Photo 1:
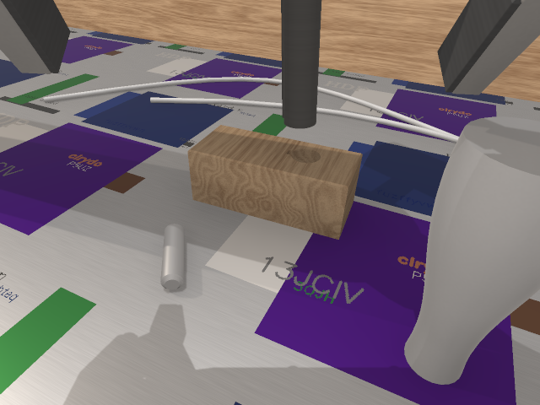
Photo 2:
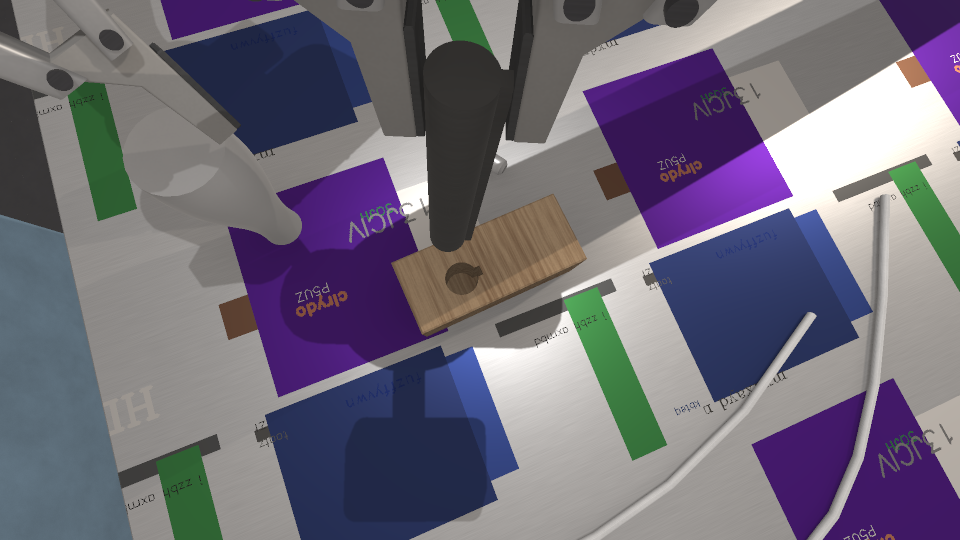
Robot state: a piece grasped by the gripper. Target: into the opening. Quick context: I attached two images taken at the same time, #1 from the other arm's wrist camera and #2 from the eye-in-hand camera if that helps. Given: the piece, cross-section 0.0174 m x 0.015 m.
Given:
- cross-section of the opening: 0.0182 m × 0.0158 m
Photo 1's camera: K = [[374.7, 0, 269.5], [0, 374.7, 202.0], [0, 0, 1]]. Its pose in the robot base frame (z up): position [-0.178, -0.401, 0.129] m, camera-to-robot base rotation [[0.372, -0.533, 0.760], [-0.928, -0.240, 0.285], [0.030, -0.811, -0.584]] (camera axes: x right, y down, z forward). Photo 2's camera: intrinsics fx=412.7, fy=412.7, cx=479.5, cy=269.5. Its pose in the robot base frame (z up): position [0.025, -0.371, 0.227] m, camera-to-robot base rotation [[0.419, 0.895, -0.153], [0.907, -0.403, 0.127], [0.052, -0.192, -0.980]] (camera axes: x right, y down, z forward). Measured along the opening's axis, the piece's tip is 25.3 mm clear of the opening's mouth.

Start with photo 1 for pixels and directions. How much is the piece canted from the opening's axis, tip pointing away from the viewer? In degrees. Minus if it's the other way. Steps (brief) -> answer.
Tip at (299, 122)
30 mm back along its center line: (301, 54)
If it were straight, that would be at (305, 54)
The difference has a component of 0.2 px away from the viewer
At about 0.63 px/mm, that's 0.2 / 0.63 = 0.3 mm
Its top leans asin(0.3 / 30) = 1° that way, so its tip points toward the viewer
=> -1
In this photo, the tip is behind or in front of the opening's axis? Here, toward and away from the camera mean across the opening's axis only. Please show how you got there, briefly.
Tip at (299, 122), opening at (305, 155)
Gap along the axis ≈ 25.3 mm
Pushed straight in, it lands at (296, 169)
Its miss has a component of 14.1 px toward the viewer
Scale that way ≈ 0.95 px/mm
Offset = 14.1 / 0.95 = 14.8 mm
=> in front
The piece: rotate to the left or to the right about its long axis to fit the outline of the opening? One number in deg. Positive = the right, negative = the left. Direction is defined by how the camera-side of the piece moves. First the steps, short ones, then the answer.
Across its tip, its midline runs from (286, 117) to (313, 127)
Matched to the opening, that would run from (282, 119) to (318, 124)
So it's rolled about 26° to the left
=> 26
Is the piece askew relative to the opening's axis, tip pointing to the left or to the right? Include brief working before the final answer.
Tip at (299, 122)
30 mm back along its center line: (301, 54)
If it were straight, that would be at (305, 54)
The difference has a component of 4.3 px to the left
At about 2.4 px/mm, that's 4.3 / 2.4 = 1.8 mm
Its top leans asin(1.8 / 30) = 3° that way, so its tip points to the right
=> right
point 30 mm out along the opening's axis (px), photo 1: (311, 101)
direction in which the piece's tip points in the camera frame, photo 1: [0.03, 0.82, 0.57]
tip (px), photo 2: (447, 234)
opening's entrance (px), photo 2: (461, 278)
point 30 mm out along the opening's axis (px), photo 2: (462, 265)
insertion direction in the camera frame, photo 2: [-0.05, 0.19, 0.98]
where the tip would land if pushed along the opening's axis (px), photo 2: (449, 249)
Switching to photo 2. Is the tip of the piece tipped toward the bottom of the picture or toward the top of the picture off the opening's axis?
down
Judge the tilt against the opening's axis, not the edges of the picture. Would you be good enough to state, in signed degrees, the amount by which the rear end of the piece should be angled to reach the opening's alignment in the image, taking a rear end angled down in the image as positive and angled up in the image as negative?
+2°
